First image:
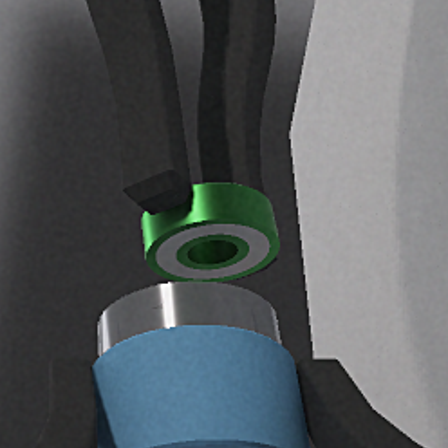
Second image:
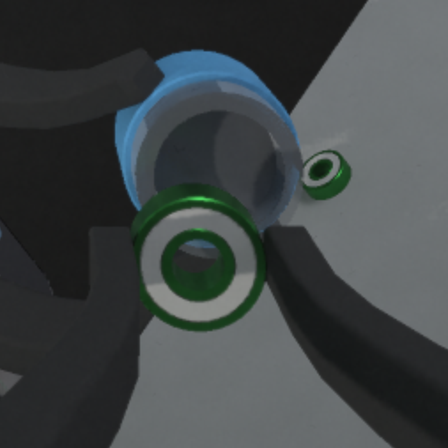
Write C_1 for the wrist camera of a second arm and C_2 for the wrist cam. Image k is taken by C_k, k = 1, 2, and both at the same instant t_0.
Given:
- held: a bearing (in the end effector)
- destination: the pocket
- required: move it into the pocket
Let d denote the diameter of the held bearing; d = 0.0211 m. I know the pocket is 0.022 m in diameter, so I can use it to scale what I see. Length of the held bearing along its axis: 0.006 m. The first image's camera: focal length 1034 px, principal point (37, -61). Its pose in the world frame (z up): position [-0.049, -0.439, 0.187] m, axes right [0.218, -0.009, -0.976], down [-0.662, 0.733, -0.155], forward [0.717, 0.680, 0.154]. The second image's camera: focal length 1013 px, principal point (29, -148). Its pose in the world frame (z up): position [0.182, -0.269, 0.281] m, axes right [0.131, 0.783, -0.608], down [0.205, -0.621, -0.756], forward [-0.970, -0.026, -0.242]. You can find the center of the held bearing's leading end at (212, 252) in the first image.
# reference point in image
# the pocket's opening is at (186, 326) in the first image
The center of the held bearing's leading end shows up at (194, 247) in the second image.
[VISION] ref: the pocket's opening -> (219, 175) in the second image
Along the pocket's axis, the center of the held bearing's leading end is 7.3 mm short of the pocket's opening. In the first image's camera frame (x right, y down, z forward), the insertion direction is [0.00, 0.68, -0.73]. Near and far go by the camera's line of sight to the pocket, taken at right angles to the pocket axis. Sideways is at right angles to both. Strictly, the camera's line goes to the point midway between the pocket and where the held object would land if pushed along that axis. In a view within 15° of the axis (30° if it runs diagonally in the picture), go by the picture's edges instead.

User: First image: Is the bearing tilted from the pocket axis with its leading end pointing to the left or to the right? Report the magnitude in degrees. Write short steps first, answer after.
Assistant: Leading end at (212, 252)
10 mm back along its center line: (203, 196)
If it were straight, that would be at (205, 197)
The difference has a component of 1.9 px to the left
At about 6.12 px/mm, that's 1.9 / 6.12 = 0.3 mm
Its rear end leans asin(0.3 / 10) = 2° that way, so its leading end points to the right
=> right, 2°
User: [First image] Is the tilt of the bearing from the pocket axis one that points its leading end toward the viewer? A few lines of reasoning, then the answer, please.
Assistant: Leading end at (212, 252)
10 mm back along its center line: (203, 196)
If it were straight, that would be at (205, 197)
The difference has a component of 1.8 px toward the viewer
At about 3.39 px/mm, that's 1.8 / 3.39 = 0.5 mm
Its rear end leans asin(0.5 / 10) = 3° that way, so its leading end points away from the viewer
=> no
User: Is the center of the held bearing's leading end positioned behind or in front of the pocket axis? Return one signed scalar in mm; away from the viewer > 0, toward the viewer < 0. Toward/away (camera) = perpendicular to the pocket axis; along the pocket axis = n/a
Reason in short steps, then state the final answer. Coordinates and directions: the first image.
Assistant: The first image: leading end at (212, 252), pocket at (186, 326)
The second image: leading end at (194, 247), pocket at (219, 175)
Let g be the gap along the axis, d the offset away from the first image's camera, and s the offset to the right in the first image
s ≈ 5.5 mm
In the first image it looks 10.6 mm out along the axis: 0.9 g - 0.44 d + 0.01 s = 10.6
In the second image it looks -8.9 mm across the axis (right is positive): 1.0 d + 0.02 s = -8.9
Solving: g = 7.3 mm, d = -9.0 mm
=> -9.0
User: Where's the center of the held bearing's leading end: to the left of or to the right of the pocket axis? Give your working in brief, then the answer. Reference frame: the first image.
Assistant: Leading end at (212, 252), pocket at (186, 326)
Gap along the axis ≈ 7.3 mm
Pushed straight in, it lands at (218, 295)
Its miss has a component of 35.6 px to the right
Scale that way ≈ 6.46 px/mm
Offset = 35.6 / 6.46 = 5.5 mm
=> right
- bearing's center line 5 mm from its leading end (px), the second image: (197, 261)
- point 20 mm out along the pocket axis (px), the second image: (244, 223)
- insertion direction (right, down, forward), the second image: [0.01, -0.04, 1.00]
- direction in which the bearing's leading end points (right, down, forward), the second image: [0.07, -0.03, 1.00]
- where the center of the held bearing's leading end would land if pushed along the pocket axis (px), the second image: (187, 229)
